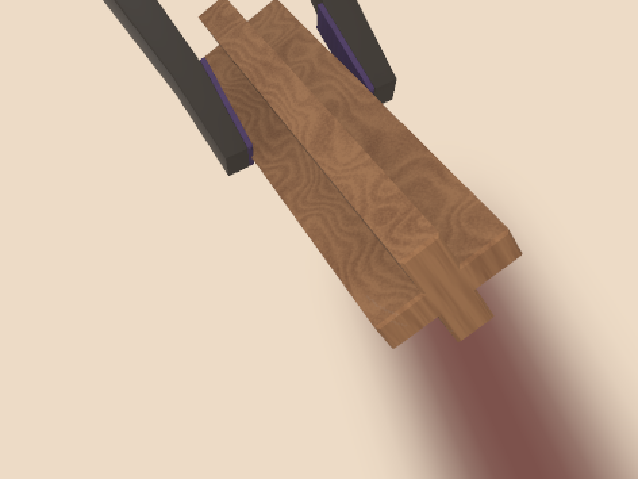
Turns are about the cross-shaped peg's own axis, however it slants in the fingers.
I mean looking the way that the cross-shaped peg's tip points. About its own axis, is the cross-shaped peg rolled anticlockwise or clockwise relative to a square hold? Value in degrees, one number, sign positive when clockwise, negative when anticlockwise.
17
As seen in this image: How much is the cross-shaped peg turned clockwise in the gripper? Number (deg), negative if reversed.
-17
